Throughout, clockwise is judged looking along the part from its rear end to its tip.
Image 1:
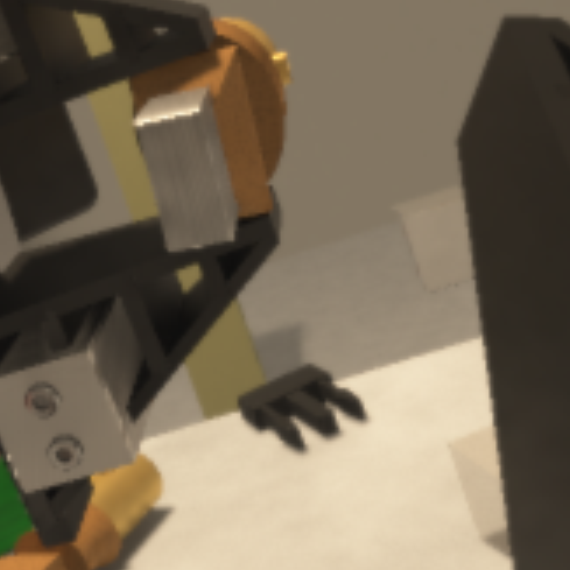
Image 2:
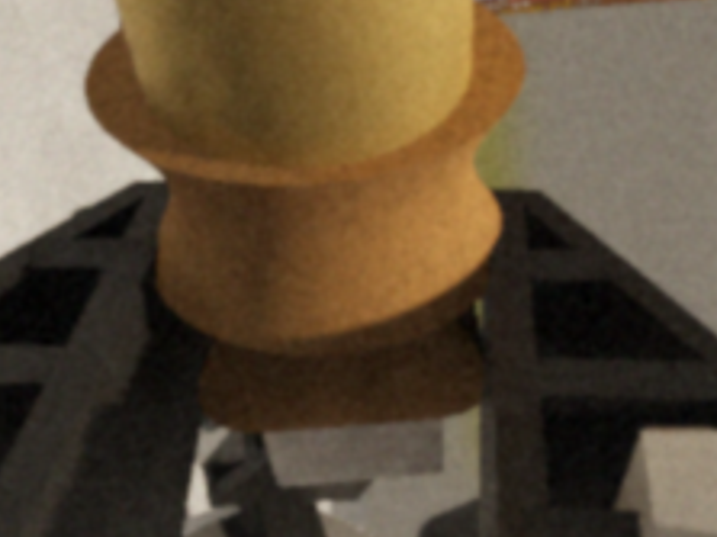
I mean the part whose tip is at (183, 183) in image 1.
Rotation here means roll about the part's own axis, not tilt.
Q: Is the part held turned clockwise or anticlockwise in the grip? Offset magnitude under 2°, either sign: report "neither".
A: Anticlockwise
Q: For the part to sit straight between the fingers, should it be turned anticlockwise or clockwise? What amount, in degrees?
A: Clockwise, 6.9°
